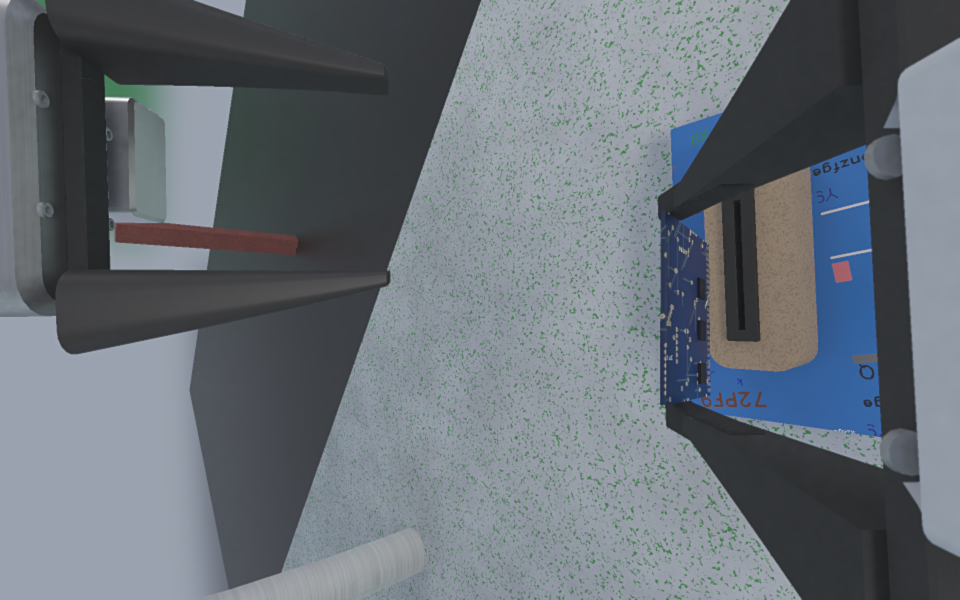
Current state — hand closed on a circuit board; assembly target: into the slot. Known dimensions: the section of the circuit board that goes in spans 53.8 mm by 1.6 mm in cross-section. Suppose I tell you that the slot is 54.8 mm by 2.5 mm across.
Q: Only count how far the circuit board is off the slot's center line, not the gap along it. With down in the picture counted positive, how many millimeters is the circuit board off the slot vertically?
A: 22 mm
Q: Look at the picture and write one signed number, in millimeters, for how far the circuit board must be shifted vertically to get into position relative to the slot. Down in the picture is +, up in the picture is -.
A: -22 mm
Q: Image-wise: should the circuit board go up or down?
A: Up
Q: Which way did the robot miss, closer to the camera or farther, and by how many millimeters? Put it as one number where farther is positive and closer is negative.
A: -5 mm
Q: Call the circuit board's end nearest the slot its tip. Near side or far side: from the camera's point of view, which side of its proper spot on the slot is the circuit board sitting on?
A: Near side
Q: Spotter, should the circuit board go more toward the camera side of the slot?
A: No
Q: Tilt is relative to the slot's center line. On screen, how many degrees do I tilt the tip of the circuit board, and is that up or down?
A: 6°, up
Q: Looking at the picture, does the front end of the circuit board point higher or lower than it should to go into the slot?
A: lower
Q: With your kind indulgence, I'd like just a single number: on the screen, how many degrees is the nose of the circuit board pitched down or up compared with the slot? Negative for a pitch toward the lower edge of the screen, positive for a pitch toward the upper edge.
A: -6°
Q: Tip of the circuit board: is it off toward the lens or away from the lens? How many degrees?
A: Away from the lens, 8°
